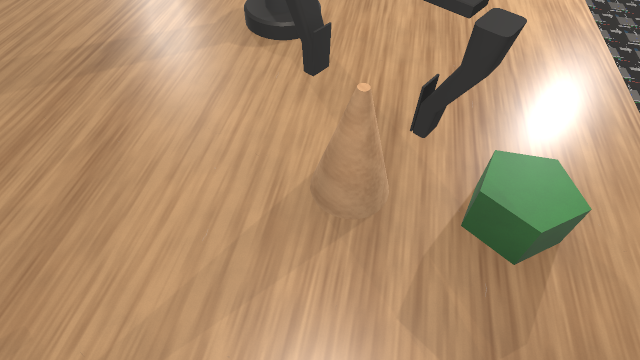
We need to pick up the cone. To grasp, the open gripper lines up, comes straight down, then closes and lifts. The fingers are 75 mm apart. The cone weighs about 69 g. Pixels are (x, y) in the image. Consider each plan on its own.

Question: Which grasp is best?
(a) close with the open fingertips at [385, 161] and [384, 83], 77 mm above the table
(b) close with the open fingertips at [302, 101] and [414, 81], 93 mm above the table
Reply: (b)

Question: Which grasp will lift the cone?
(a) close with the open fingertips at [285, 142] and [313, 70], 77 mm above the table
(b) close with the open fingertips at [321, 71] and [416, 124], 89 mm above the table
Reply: (b)

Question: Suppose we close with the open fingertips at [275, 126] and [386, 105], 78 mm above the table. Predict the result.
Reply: It's held firmly, and lifts cleanly.
